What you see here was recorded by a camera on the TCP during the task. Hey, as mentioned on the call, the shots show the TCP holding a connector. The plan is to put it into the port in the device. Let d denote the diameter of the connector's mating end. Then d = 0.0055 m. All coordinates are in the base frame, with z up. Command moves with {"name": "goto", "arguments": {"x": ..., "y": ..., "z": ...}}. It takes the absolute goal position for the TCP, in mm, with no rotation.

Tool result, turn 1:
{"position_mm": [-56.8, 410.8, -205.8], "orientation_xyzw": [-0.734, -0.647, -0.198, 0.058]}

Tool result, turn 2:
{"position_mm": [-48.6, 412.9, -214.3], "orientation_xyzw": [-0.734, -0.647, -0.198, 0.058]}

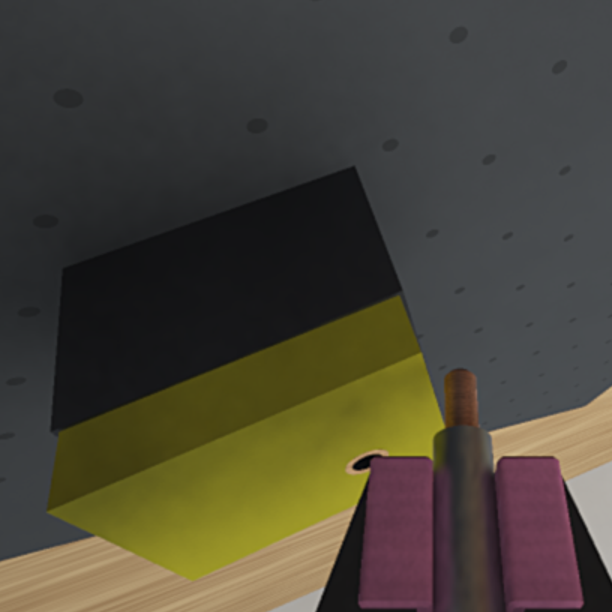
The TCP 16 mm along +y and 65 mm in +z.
{"name": "goto", "arguments": {"x": -48.6, "y": 428.9, "z": -149.3}}
